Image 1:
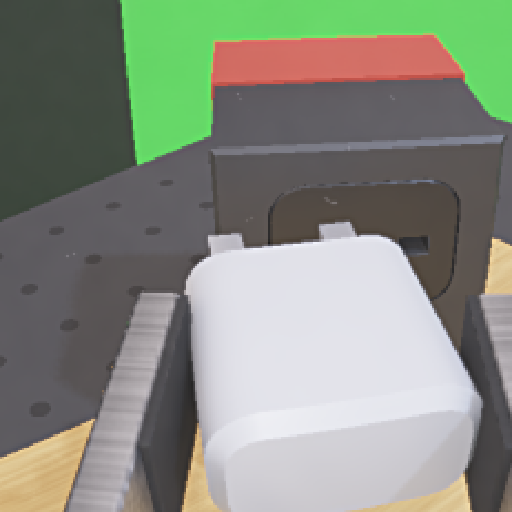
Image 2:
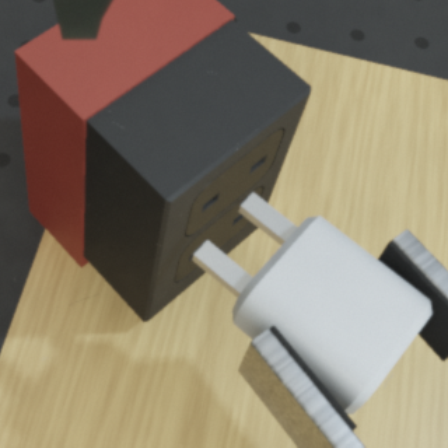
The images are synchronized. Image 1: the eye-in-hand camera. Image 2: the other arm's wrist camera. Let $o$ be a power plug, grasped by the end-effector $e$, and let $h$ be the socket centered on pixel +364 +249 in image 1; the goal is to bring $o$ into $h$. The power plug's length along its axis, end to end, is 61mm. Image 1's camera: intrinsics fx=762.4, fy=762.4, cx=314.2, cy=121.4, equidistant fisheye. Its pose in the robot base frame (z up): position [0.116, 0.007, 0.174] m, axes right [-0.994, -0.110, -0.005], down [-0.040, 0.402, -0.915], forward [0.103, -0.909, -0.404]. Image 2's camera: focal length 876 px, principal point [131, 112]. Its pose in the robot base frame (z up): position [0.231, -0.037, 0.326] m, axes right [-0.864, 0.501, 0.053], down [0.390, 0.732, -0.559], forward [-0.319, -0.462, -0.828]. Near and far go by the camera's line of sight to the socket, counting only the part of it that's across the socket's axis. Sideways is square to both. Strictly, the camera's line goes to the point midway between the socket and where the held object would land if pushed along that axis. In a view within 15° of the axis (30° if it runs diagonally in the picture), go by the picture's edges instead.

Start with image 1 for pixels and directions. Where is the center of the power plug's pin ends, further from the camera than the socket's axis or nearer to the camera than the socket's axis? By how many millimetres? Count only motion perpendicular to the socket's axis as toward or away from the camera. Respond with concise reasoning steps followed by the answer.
Image 1: tip at [279, 236], socket at [364, 249]
Image 2: tip at [222, 224], socket at [234, 183]
Let g be the gap along the axis, d the offset away from image 1's camera, and s the offset to the right in image 1
s ≈ -17.0 mm
In image 1 it looks -6.9 mm out along the axis: 0.57 g + 0.82 d + 0.07 s = -6.9
In image 2 it looks 5.7 mm out along the axis: 0.97 g + 0.24 d + 0.08 s = 5.7
Solving: g = 10.9 mm, d = -14.5 mm
=> 14.5 mm nearer
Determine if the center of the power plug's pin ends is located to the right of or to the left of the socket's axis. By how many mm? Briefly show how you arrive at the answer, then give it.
Tip at [279, 236], socket at [364, 249]
Gap along the axis ≈ 10.9 mm
Pushed straight in, it lands at [277, 208]
Its miss has a component of 78.8 px to the left
Scale that way ≈ 4.63 px/mm
Offset = 78.8 / 4.63 = 17.0 mm
=> 17.0 mm left
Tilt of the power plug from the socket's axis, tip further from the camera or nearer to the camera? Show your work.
If it were straight, the power plug would be seen about 32° from end-on
It's seen about 34° from end-on
Its rear end leans 34 - 32 = 2° further from the camera, so its tip points nearer to the camera
=> Nearer
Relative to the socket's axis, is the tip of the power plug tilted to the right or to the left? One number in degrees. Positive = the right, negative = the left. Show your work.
Tip at [279, 236]
50 mm back along its center line: [334, 416]
If it were straight, that would be at [297, 417]
The difference has a component of 36.2 px to the right
At about 6.85 px/mm, that's 36.2 / 6.85 = 5.3 mm
Its rear end leans asin(5.3 / 50) = 6° that way, so its tip points to the left
=> -6
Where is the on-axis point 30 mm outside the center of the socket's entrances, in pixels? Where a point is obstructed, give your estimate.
[387, 335]
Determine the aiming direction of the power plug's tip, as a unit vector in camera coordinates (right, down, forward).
[-0.20, -0.41, 0.89]
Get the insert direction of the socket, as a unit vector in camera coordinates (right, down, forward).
[-0.09, -0.40, 0.91]
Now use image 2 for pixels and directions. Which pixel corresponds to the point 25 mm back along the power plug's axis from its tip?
[289, 278]
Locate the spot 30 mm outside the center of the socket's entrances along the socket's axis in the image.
[303, 248]
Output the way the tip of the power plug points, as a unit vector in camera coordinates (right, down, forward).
[-0.74, -0.59, 0.33]
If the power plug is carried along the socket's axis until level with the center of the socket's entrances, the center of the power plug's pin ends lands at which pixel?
[196, 199]
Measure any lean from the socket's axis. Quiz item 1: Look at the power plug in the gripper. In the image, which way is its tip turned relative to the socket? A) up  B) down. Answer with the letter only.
B
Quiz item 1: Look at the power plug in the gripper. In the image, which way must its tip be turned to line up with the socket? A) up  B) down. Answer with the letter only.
A
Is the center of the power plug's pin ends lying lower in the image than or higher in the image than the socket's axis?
Lower
